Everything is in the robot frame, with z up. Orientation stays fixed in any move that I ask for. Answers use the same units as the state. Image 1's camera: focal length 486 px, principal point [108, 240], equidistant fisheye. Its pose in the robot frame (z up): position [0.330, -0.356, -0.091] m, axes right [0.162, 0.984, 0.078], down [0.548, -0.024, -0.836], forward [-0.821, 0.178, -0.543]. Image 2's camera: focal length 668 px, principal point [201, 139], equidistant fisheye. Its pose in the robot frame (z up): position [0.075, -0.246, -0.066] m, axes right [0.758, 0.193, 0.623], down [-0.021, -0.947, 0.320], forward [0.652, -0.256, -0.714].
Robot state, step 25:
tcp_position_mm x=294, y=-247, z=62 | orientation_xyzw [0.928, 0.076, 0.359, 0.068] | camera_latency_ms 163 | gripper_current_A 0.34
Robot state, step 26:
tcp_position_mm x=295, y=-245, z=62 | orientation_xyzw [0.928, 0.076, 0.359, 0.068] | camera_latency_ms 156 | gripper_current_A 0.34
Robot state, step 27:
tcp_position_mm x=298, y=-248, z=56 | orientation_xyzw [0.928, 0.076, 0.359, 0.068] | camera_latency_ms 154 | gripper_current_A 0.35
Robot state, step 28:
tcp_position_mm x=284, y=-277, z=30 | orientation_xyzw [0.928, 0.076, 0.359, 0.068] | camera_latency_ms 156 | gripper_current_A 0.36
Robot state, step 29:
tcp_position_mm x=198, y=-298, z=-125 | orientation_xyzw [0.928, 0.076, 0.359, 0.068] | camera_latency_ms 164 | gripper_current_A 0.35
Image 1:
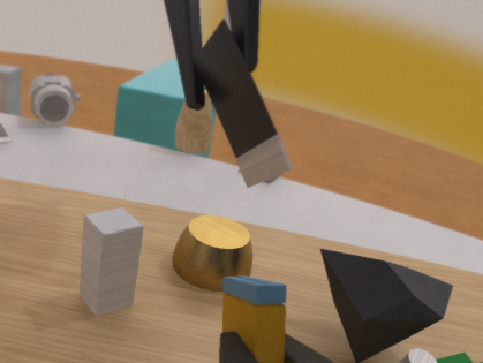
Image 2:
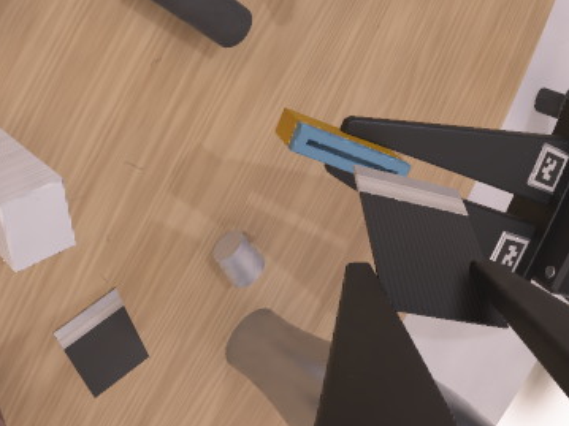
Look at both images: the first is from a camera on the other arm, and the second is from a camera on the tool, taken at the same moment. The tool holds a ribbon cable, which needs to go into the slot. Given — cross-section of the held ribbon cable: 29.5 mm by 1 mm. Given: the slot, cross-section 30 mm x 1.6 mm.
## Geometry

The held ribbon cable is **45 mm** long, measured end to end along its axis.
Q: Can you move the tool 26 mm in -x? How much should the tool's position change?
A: x=-26, y=0, z=0
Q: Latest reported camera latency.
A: 164 ms
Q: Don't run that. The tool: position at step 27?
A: x=298, y=-248, z=56
